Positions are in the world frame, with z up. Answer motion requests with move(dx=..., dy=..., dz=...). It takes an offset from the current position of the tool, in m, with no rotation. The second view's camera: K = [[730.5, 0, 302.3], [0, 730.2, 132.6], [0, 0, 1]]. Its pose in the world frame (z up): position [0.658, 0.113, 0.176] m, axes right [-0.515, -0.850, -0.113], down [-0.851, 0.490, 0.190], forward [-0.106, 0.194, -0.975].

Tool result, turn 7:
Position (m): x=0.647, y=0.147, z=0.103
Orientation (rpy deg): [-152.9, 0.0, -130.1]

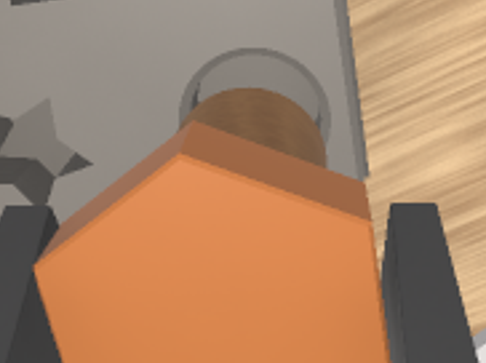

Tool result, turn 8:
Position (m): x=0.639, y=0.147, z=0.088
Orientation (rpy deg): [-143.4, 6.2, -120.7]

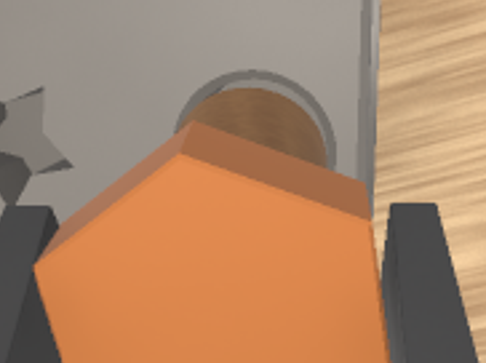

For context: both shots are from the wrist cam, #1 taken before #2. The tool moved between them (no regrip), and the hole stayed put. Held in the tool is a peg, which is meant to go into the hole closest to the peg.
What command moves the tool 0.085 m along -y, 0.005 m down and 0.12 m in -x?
move(dx=-0.120, dy=-0.085, dz=-0.005)
